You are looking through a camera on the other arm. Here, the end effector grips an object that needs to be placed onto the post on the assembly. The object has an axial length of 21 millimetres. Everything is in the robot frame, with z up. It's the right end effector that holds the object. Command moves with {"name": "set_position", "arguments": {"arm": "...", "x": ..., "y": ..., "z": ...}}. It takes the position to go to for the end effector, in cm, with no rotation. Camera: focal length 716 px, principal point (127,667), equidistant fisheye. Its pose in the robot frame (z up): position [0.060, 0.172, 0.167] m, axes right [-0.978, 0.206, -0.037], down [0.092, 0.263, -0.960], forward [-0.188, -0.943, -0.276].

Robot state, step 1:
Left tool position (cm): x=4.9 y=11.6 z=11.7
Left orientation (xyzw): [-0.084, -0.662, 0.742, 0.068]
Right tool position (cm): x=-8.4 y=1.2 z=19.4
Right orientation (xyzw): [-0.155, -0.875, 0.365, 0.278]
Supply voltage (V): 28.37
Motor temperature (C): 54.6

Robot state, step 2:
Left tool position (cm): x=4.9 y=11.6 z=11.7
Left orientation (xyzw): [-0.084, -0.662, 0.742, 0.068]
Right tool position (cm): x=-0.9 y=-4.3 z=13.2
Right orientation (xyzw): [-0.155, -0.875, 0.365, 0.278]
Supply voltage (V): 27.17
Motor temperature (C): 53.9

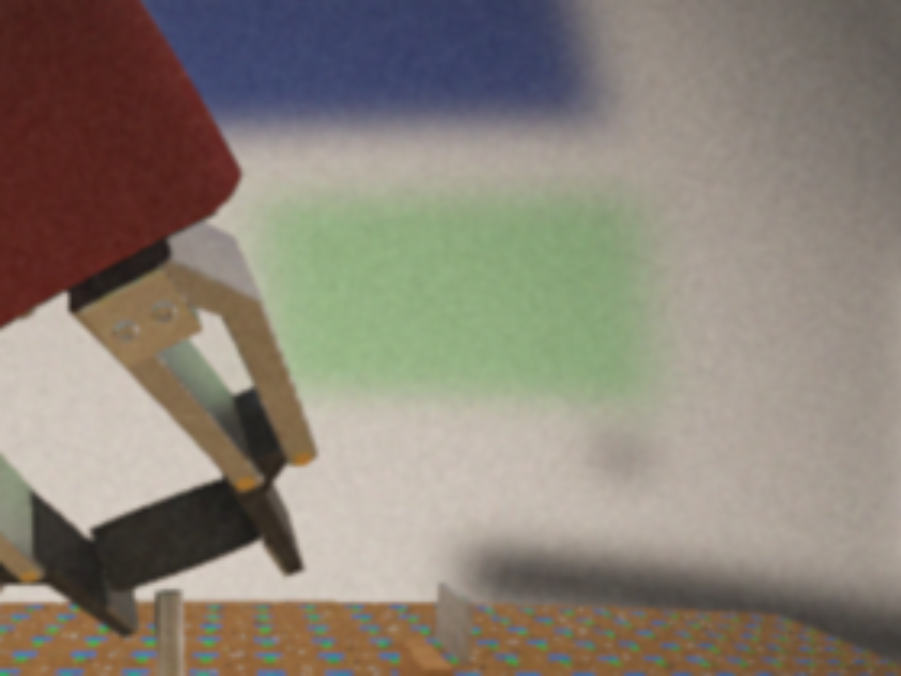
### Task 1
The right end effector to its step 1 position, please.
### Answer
{"name": "set_position", "arguments": {"arm": "right", "x": -8.4, "y": 1.2, "z": 19.4}}
